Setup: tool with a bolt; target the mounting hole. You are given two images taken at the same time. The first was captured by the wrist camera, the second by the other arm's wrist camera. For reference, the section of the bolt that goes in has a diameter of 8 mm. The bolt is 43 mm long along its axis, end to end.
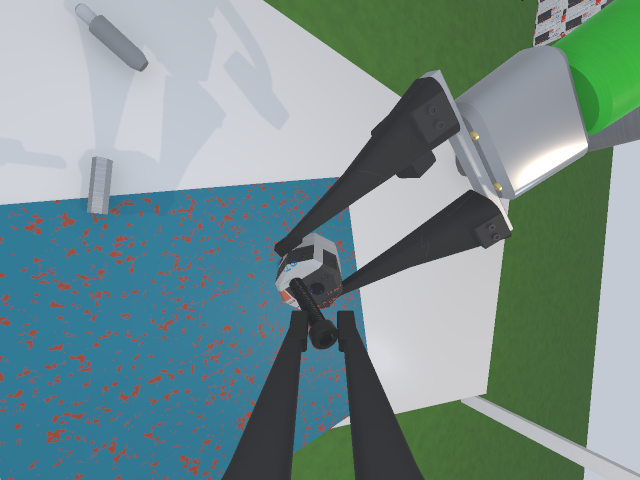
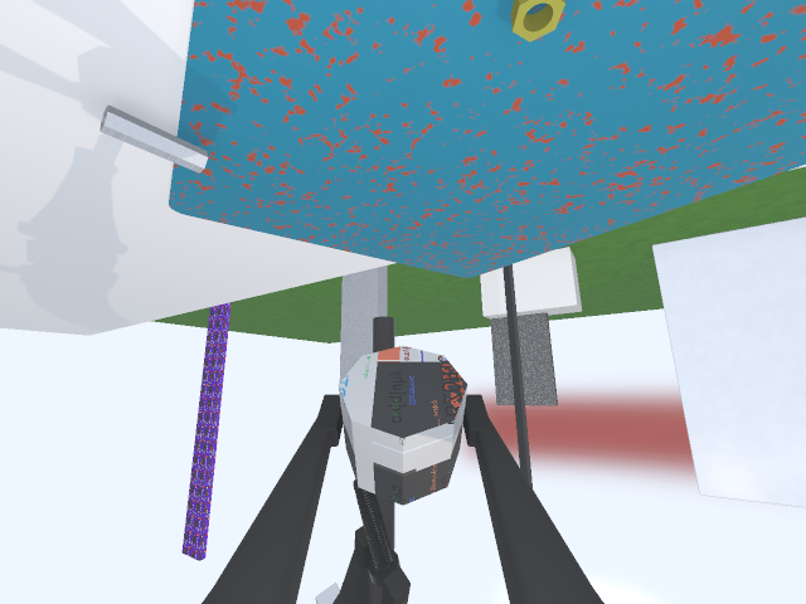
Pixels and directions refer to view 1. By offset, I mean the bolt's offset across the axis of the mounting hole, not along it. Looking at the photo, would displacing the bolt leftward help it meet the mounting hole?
No

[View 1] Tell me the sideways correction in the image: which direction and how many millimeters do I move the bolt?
Right, 12.5 mm

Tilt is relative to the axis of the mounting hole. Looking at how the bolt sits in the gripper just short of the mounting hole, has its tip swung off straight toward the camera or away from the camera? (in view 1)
Its tip has swung 4° away from the camera.

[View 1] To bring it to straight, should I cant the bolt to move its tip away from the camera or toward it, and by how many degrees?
Tip toward the camera, 4°

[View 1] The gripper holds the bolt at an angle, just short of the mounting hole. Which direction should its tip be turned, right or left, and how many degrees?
Right, 22 degrees

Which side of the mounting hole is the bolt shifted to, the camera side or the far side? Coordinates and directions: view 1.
The camera side, 12.6 mm.
